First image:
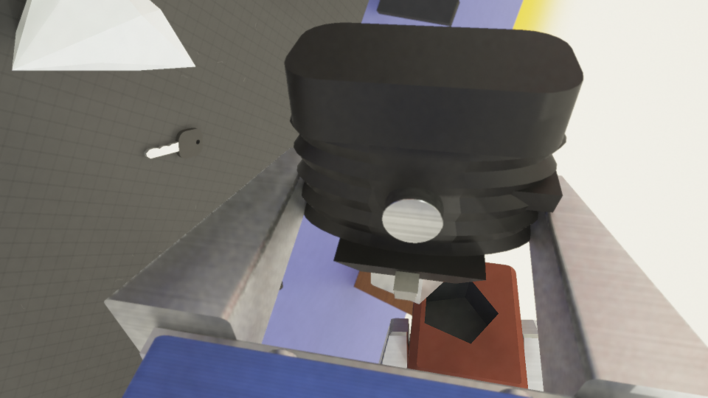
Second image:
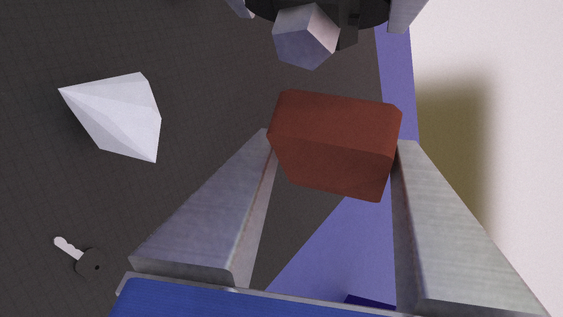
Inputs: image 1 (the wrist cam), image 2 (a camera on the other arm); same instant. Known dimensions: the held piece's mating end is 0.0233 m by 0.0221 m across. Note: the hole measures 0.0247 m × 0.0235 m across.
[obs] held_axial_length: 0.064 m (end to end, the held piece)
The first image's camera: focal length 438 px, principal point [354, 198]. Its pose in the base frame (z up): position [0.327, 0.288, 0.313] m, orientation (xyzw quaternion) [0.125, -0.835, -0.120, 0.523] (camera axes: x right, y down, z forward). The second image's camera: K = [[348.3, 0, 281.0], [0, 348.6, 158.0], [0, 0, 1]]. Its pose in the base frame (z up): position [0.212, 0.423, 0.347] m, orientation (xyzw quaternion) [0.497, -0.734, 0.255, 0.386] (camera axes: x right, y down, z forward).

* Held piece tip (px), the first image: [409, 270]
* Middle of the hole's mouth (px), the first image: [458, 307]
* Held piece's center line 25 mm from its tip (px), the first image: [414, 205]
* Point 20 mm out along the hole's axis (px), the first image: [468, 270]
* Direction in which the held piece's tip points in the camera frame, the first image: [0.03, 0.75, 0.66]
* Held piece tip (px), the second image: [300, 50]
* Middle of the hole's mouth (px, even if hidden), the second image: [332, 129]
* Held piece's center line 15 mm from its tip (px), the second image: [310, 18]
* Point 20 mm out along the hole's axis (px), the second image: [345, 80]
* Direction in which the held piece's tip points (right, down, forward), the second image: [-0.26, 0.90, -0.34]
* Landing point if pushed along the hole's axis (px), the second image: [281, 111]
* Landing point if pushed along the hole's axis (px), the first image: [403, 317]
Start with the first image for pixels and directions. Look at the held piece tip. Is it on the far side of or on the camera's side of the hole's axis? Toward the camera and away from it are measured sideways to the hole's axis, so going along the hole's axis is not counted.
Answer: Camera's side
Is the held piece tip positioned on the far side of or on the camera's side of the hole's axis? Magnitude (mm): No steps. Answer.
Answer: 9 mm to the camera's side
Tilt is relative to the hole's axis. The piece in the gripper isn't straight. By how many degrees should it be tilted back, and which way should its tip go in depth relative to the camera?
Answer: 2°, tip away from the camera
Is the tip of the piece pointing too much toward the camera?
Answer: Yes
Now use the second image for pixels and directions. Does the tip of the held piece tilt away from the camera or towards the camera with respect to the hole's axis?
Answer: Towards
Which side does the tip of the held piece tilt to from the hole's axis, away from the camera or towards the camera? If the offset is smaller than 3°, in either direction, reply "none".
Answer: none
